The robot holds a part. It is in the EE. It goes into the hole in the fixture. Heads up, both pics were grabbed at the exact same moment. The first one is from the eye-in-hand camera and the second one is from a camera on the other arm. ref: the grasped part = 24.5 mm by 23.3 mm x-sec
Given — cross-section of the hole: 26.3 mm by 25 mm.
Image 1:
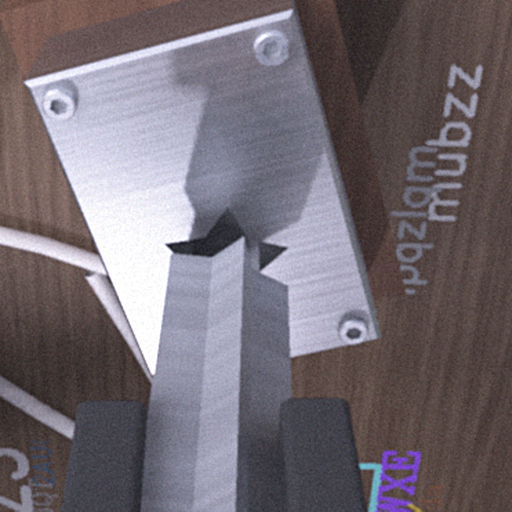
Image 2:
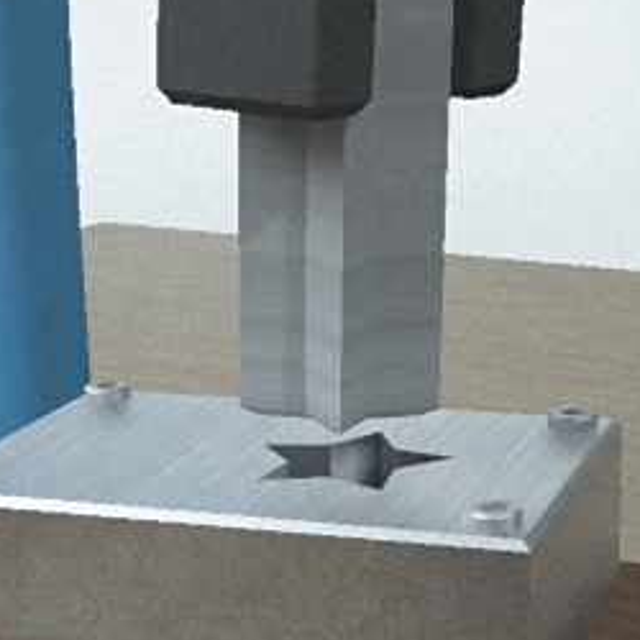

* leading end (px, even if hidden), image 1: x=223, y=279
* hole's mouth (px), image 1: x=225, y=262
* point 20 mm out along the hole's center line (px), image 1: x=224, y=326
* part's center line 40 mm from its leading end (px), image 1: x=213, y=448
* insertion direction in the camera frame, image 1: [0.01, -0.44, 0.90]
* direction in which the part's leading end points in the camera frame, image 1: [0.04, -0.51, 0.86]
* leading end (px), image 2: x=338, y=406
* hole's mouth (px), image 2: x=347, y=460
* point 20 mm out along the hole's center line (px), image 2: x=342, y=304
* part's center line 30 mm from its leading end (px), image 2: x=342, y=169
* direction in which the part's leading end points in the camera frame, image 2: [0.00, 0.93, 0.37]
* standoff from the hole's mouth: 7 mm
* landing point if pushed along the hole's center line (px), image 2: x=340, y=459
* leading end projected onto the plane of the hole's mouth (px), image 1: x=224, y=258
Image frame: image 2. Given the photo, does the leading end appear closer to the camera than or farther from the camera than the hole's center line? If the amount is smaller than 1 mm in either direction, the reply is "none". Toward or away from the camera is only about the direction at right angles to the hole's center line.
none
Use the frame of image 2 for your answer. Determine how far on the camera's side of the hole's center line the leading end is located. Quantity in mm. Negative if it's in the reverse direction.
0
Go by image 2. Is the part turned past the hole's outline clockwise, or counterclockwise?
clockwise
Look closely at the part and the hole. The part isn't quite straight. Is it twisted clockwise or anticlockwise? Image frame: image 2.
clockwise
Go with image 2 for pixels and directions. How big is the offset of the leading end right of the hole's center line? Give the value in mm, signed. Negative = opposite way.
-1
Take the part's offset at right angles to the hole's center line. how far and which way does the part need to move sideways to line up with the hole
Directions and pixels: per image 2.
1 mm right
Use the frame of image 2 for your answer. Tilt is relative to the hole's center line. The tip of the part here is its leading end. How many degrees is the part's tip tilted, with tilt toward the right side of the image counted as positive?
-2°
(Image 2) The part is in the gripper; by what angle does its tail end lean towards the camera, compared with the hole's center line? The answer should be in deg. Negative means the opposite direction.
4
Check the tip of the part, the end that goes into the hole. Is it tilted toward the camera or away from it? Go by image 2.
Away from it
